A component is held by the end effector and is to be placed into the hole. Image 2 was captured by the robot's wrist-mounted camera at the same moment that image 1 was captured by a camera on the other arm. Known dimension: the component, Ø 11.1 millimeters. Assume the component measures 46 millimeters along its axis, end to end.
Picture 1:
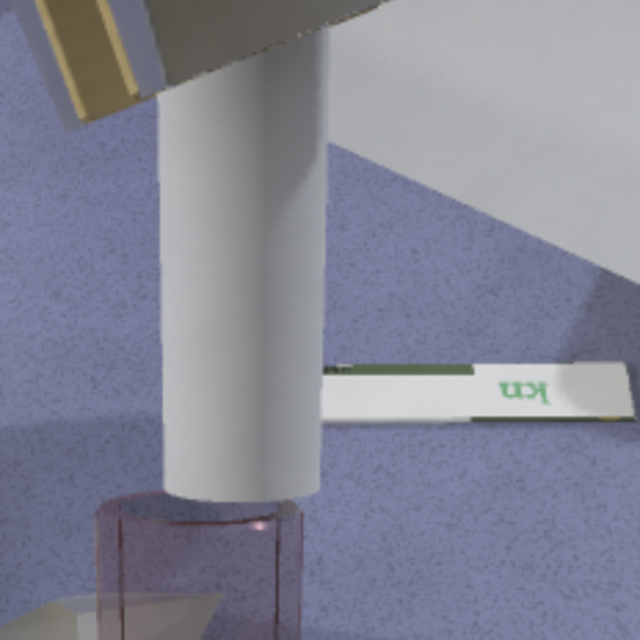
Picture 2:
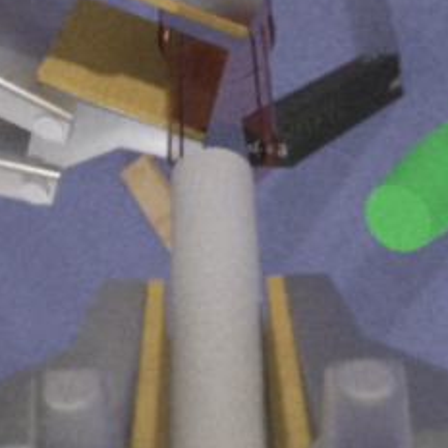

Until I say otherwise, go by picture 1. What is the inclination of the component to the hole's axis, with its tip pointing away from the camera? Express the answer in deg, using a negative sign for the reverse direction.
1
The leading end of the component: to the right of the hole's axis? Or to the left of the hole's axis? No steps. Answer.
Right
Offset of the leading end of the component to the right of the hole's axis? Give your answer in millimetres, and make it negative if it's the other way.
3.1
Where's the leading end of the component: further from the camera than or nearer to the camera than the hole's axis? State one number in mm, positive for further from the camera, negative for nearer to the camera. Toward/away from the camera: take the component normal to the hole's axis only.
-0.6
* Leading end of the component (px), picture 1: (241, 487)
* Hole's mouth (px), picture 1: (199, 506)
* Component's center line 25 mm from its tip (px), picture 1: (242, 106)
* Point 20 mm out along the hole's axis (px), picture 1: (199, 212)
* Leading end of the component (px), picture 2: (212, 177)
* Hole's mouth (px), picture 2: (222, 155)
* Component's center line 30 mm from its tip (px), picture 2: (218, 365)
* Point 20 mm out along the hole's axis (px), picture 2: (229, 272)
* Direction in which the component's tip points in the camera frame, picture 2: [-0.04, -0.76, 0.65]
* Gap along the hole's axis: 1.4 mm
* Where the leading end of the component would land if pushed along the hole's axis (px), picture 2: (211, 170)
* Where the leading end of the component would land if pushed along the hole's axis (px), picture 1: (241, 507)
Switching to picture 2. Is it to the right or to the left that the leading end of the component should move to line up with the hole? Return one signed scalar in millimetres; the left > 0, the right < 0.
-1.6
